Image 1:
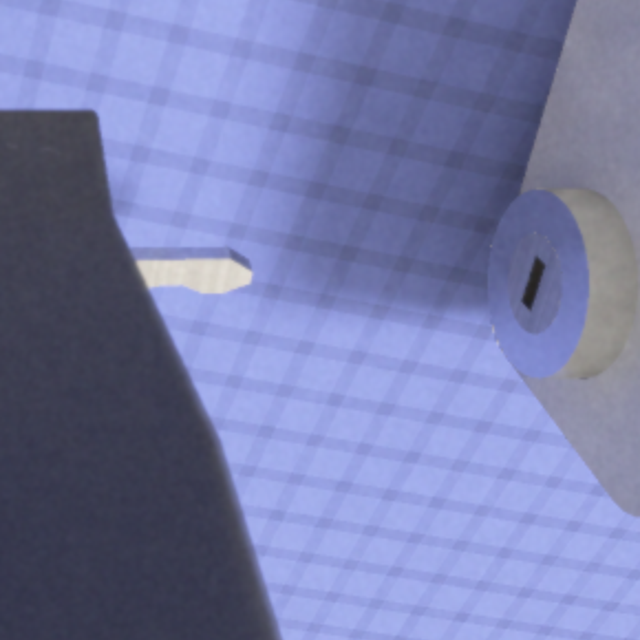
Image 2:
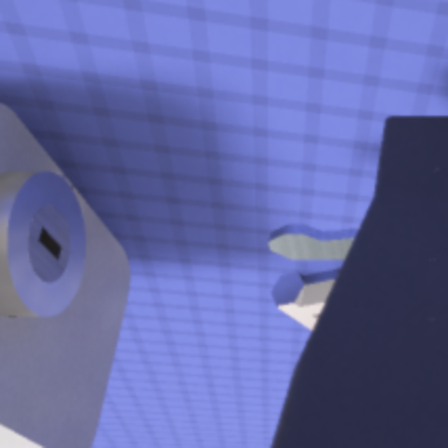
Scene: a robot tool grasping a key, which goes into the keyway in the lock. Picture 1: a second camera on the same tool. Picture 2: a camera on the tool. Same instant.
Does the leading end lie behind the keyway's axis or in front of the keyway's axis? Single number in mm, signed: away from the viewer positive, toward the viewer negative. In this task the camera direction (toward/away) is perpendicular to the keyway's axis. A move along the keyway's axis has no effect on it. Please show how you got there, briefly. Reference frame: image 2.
Image 2: leading end at (270, 241), keyway at (50, 244)
Image 1: leading end at (249, 271), keyway at (533, 283)
Let g be the gap along the axis, d the offset away from image 2's camera, and s the offset downward in image 2
s ≈ -0.3 mm
In image 2 it looks 31.6 mm out along the axis: 0.88 g + 0.48 d = 31.6
In image 1 it looks -1.6 mm across the axis (down is positive): -1.0 d + 0.03 s = -1.6
Solving: g = 35.0 mm, d = 1.6 mm
Final answer: +1.6
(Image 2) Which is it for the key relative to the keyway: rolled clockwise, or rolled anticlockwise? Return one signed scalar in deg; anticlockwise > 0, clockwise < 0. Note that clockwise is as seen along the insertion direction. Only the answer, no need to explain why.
-15
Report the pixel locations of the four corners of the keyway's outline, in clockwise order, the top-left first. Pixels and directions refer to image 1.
(536, 254), (546, 265), (530, 312), (521, 301)
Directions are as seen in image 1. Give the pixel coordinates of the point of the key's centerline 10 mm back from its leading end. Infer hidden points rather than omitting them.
(168, 272)
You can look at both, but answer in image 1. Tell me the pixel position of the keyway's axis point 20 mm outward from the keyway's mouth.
(371, 284)
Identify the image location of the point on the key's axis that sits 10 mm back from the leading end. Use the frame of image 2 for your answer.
(332, 240)
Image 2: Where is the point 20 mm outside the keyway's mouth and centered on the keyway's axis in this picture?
(174, 243)
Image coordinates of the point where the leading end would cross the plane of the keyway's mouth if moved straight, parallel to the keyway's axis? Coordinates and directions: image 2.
(55, 241)
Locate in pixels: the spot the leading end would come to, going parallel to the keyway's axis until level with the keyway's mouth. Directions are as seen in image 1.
(532, 270)
